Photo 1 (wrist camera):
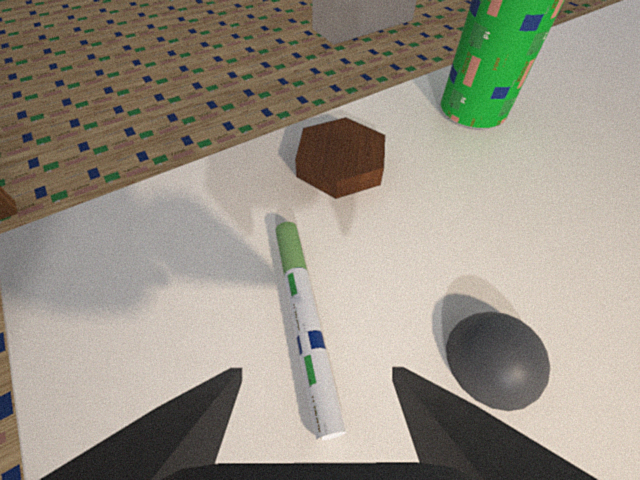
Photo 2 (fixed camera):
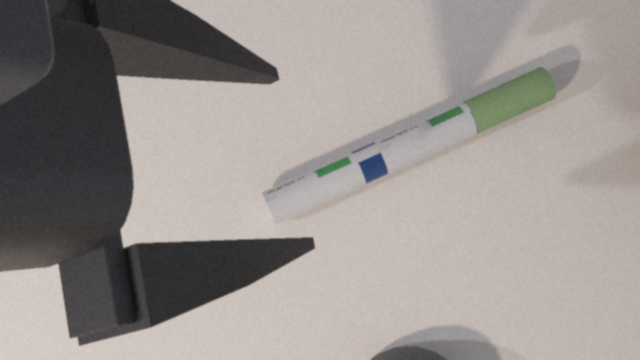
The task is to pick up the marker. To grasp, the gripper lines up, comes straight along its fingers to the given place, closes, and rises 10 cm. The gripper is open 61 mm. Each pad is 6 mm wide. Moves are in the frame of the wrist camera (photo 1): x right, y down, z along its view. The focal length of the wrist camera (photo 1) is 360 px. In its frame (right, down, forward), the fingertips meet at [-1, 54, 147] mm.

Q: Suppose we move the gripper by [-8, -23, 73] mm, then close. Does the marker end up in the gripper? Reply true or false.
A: false
